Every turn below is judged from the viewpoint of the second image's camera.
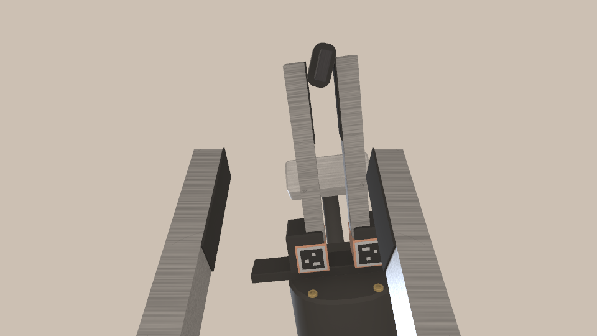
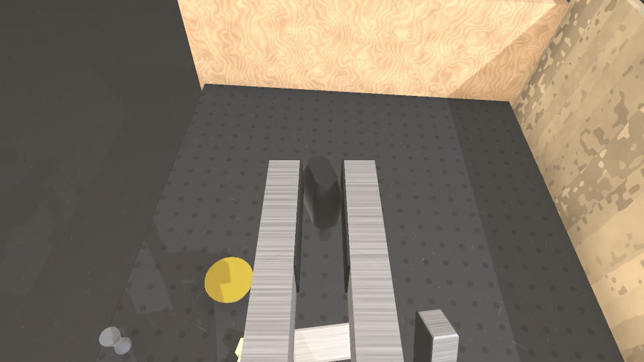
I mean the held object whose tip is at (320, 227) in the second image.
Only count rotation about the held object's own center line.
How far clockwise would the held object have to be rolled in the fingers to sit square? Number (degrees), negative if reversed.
19
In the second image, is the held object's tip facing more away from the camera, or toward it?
away
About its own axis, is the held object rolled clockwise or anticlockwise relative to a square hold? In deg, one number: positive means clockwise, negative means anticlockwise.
-19
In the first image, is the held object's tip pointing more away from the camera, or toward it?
toward
